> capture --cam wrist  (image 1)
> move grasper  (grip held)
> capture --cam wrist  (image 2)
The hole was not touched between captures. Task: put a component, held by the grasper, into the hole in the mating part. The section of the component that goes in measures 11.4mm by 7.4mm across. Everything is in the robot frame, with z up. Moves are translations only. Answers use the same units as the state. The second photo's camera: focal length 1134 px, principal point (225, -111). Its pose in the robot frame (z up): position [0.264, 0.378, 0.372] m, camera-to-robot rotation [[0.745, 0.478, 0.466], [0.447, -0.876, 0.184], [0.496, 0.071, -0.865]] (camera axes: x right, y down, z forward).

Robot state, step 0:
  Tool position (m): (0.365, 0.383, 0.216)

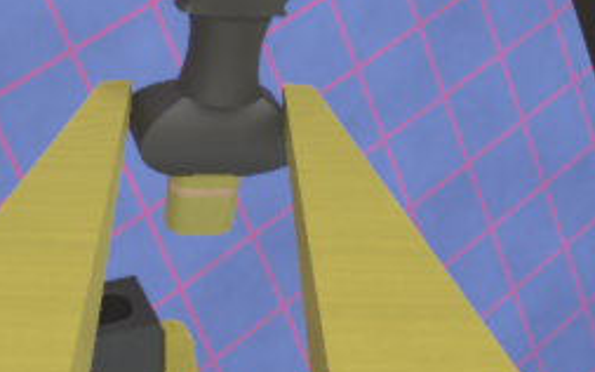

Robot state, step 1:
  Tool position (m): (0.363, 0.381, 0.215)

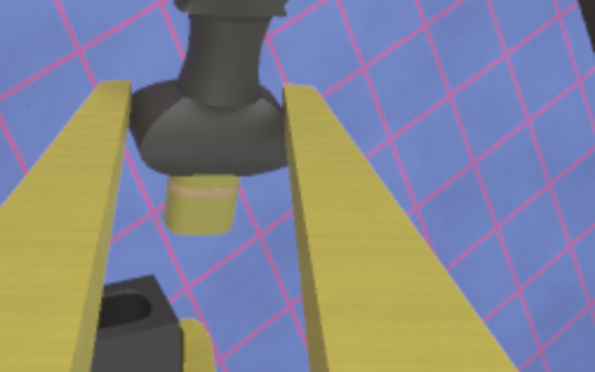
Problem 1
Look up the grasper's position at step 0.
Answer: (0.365, 0.383, 0.216)

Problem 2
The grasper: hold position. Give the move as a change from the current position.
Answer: (0.000, 0.000, 0.000)
